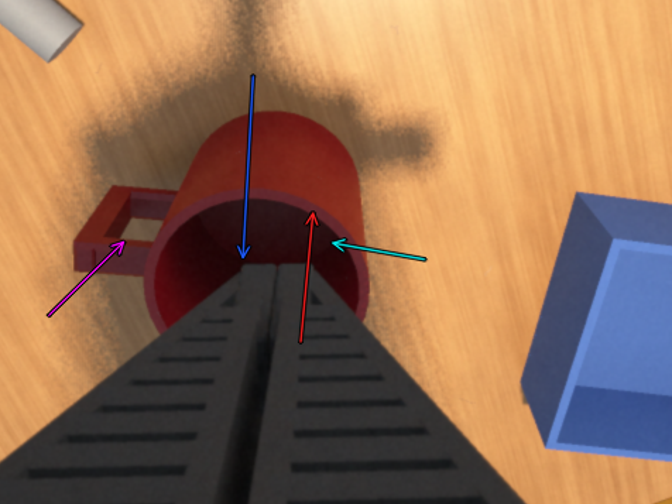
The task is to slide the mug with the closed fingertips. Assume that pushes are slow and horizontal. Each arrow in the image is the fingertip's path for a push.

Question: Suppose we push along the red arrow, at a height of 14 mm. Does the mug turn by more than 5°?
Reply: Yes.
